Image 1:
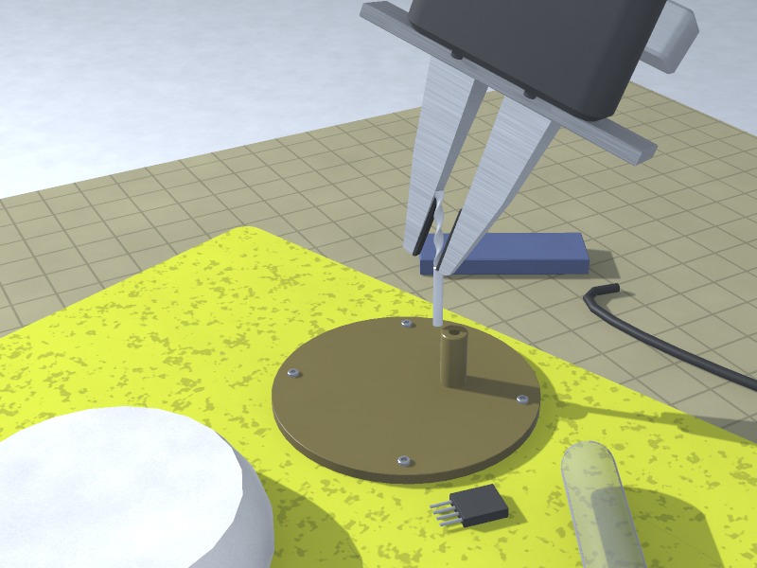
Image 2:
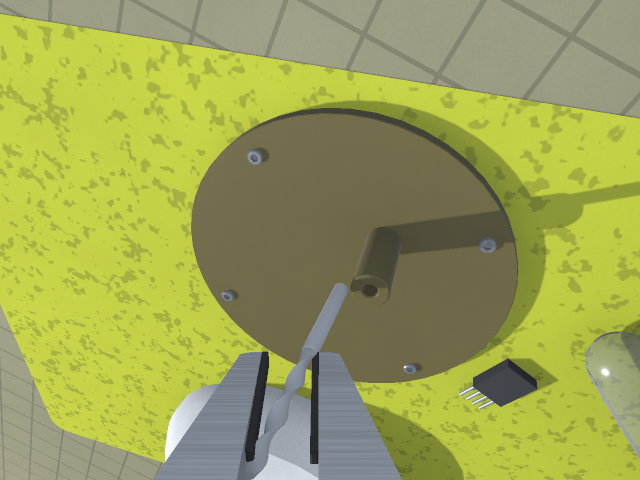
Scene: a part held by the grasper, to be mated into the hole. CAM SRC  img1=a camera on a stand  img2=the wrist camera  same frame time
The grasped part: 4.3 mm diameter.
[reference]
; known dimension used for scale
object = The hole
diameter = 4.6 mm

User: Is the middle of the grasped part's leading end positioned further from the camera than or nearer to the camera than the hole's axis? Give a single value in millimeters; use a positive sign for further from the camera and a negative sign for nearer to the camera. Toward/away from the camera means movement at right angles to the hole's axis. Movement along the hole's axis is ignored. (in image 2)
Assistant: 2.0
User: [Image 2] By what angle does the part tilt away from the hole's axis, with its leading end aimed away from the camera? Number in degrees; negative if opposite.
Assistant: 3
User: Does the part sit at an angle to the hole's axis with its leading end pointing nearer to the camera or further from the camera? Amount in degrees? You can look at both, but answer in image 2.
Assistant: further, 3 deg
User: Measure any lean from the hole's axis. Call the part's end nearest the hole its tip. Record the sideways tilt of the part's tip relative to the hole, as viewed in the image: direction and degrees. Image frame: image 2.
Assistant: Right, 4°
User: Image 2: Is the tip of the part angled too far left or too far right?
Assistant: Too far right
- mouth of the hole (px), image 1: [454, 331]
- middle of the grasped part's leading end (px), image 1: [437, 325]
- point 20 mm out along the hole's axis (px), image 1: [455, 291]
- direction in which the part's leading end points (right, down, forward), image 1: [0.02, 0.90, 0.43]
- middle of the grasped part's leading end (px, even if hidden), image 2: [341, 288]
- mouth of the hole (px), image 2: [369, 291]
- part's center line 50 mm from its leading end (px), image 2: [274, 423]
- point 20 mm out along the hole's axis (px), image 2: [356, 340]
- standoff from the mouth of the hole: 0.3 mm
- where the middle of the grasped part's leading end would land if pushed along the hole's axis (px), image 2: [341, 287]
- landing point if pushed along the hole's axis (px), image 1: [437, 325]
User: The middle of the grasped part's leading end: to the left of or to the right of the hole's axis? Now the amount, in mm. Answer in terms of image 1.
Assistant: left, 7.3 mm
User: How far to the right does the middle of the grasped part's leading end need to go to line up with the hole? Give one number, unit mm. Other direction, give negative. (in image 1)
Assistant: 7.3
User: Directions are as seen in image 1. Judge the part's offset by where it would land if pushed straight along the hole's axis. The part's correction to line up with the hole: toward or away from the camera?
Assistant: Toward
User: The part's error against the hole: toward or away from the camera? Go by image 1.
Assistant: Away
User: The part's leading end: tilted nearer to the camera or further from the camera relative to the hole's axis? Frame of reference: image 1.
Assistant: nearer
